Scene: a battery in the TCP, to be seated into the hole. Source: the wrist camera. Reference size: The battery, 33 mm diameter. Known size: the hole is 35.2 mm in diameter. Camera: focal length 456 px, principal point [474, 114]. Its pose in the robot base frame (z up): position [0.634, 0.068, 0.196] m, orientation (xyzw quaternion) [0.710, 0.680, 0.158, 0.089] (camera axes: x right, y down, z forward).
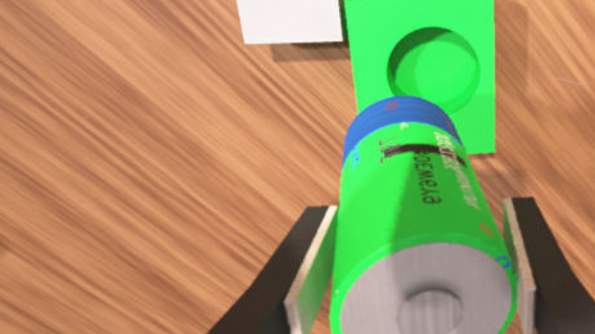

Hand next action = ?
Tilt the battery's rear end 7° left and 4° towards the camera, pivoting on its leading end. Shift the battery 10 mm right and 11 mm towards the camera. Then push it straight in.
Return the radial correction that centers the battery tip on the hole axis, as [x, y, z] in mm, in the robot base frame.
[-10.2, 10.6, 0.0]
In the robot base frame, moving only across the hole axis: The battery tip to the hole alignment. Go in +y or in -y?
+y
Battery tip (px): [402, 147]
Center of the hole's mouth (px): [433, 73]
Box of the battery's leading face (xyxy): [343, 94, 457, 195]
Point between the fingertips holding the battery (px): [422, 221]
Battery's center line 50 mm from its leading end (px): [422, 267]
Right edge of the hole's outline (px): [480, 75]
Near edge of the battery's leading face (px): [403, 94]
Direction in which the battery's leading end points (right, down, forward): [-0.22, -0.40, 0.89]
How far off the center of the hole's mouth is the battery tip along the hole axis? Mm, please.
Unclear from nearly end-on: about 36 to 54 mm. A look from the side would settle it.
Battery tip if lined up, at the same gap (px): [436, 112]
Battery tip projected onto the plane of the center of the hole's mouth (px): [407, 100]
